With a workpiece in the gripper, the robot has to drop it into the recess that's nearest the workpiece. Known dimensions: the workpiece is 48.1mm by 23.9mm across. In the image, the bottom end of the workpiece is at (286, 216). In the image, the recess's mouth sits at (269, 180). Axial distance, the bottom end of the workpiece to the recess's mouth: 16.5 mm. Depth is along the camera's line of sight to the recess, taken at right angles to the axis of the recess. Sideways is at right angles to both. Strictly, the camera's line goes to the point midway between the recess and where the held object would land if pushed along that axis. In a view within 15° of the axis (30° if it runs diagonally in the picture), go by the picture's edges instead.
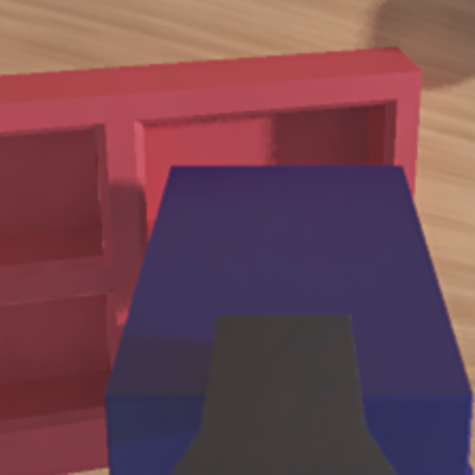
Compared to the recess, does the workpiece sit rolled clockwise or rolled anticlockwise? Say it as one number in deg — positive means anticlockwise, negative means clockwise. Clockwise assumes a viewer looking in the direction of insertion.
0
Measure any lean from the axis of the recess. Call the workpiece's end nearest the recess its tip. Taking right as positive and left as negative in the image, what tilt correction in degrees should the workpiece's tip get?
-10°
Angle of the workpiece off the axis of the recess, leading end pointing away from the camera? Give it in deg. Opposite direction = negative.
9
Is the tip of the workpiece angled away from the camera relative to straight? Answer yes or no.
yes
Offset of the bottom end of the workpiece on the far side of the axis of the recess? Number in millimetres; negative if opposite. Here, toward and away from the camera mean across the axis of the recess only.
0
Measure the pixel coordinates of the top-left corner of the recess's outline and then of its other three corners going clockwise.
(144, 128), (388, 107), (383, 227), (149, 254)
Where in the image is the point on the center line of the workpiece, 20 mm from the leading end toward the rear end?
(287, 261)
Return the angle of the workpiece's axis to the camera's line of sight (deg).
25°
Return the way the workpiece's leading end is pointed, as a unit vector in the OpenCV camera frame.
[0.00, -0.27, 0.96]
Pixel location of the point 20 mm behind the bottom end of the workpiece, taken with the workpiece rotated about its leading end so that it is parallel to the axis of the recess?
(310, 266)
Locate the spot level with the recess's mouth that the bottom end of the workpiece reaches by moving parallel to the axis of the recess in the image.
(269, 181)
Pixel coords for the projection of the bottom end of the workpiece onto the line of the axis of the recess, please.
(286, 215)
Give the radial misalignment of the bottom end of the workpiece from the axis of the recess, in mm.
0 mm
